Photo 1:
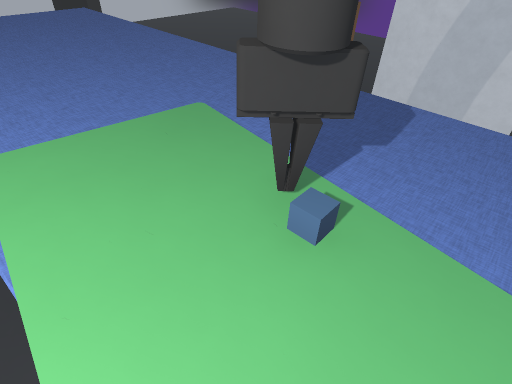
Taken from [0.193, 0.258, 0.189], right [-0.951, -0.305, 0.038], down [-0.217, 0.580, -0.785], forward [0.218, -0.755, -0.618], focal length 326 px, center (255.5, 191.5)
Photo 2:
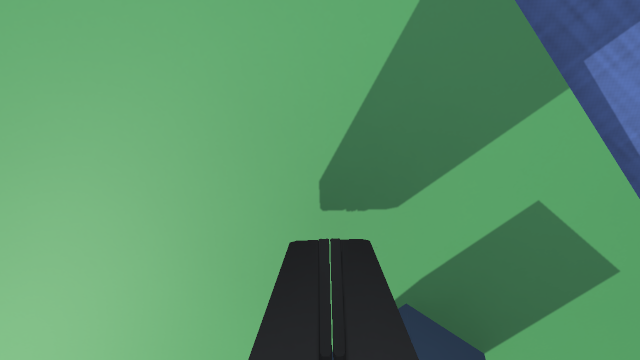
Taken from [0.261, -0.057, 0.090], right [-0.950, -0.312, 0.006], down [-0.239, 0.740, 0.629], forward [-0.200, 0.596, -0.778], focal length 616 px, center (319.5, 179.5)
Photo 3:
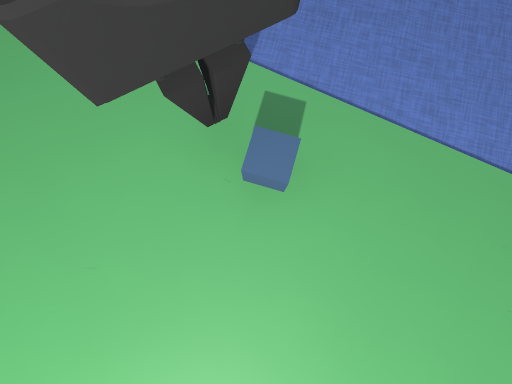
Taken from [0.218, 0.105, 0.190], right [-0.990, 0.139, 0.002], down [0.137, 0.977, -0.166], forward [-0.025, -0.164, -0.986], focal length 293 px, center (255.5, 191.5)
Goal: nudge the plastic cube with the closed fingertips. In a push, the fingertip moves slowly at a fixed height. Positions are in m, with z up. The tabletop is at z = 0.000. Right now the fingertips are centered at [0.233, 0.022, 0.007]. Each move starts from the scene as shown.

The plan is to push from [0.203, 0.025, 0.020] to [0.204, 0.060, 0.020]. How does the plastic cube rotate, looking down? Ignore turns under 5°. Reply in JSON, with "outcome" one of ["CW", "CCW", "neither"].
{"outcome": "CCW"}

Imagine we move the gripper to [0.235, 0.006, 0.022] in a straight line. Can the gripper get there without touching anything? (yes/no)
yes

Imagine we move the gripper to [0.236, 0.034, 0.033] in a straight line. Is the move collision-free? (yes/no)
yes

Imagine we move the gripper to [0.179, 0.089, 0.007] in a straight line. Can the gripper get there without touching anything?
No.

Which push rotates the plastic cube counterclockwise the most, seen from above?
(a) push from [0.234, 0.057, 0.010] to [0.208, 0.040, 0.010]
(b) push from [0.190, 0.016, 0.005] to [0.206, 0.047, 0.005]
(b)

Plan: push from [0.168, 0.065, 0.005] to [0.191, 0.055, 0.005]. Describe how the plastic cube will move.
It slides, and turns counterclockwise by about 25° (seen from above).
